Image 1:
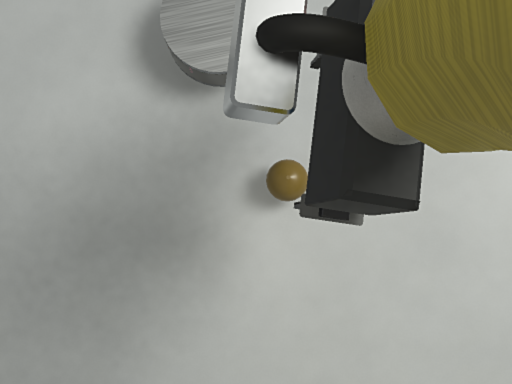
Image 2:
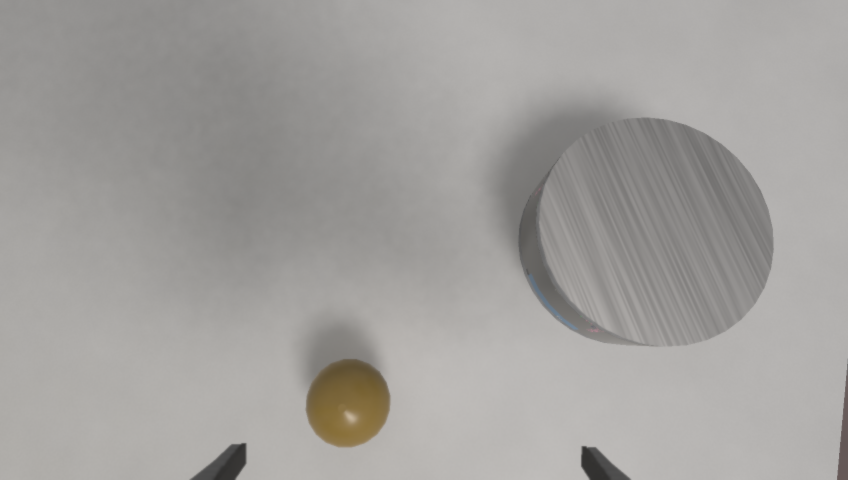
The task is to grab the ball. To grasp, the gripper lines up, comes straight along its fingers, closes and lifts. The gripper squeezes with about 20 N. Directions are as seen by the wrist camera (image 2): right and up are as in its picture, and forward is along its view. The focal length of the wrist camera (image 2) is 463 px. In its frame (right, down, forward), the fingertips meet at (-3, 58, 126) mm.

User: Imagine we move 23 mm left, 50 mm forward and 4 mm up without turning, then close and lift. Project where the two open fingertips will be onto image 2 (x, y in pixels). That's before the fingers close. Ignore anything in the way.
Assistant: (237, 382) and (477, 384)

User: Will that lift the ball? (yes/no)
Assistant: yes

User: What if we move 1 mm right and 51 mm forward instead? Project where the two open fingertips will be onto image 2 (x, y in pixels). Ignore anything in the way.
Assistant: (302, 390) and (539, 393)

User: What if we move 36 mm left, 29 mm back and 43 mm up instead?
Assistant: (22, 312) and (457, 317)

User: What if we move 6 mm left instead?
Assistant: (225, 452) and (559, 455)

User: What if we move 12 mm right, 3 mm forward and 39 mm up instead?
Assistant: (295, 307) and (620, 311)

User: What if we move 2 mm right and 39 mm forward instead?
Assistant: (295, 401) and (549, 404)

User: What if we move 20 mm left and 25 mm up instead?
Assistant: (174, 361) and (508, 364)
